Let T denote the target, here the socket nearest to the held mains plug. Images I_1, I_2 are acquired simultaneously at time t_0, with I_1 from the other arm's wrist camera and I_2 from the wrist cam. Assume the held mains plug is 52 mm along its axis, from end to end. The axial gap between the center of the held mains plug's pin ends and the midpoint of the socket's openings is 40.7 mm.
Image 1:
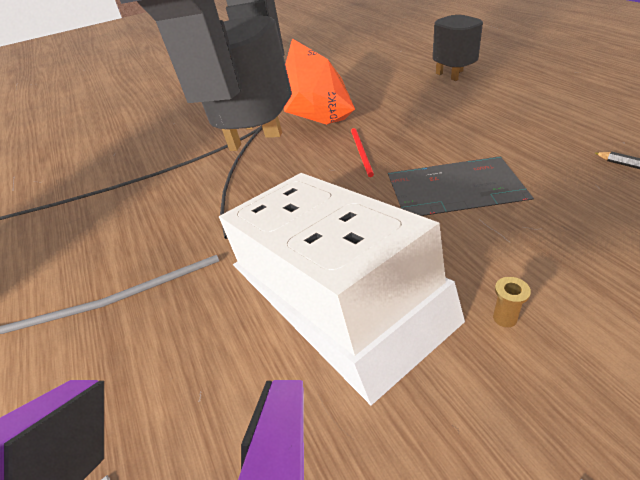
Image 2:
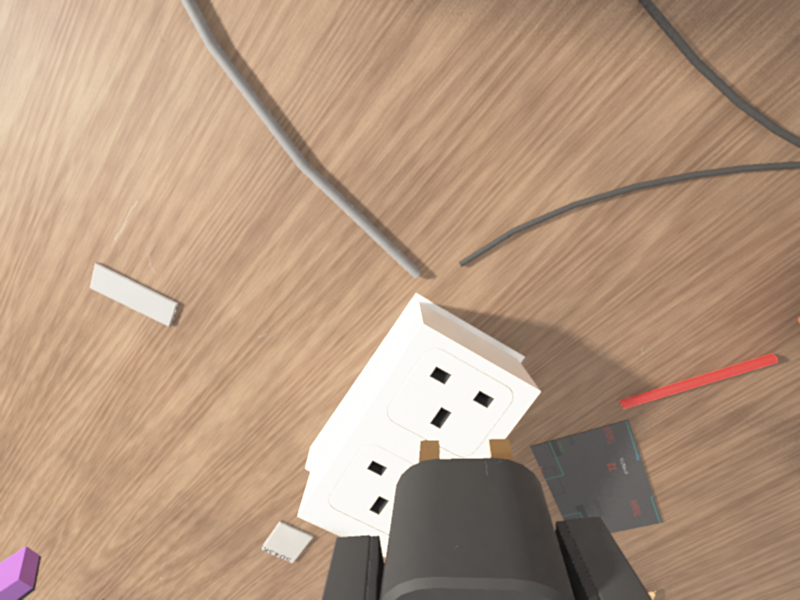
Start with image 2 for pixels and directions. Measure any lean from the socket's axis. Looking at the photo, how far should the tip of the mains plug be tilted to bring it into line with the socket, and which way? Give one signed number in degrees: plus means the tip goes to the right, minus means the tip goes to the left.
-8°

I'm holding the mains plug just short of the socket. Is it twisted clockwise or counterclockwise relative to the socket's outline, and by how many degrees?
Counterclockwise, 37 degrees.

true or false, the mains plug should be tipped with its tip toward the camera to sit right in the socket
false

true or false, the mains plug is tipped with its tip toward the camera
true

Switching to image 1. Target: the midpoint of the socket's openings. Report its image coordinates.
(283,204)

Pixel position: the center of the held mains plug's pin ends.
(260,136)

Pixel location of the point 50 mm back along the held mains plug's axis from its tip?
(229,35)

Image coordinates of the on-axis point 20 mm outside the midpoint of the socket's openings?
(273,172)

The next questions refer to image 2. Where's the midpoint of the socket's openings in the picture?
(450,404)

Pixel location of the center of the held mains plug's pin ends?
(465,466)

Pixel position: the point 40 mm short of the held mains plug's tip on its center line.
(473,588)

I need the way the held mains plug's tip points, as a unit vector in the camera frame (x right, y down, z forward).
[0.10, -0.35, 0.93]

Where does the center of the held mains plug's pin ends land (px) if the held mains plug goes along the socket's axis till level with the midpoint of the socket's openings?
(449,403)

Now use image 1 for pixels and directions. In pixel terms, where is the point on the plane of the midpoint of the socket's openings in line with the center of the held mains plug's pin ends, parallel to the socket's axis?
(282,204)

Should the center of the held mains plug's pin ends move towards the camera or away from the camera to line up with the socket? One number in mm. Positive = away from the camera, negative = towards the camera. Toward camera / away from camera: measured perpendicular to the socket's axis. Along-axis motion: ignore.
-0.1
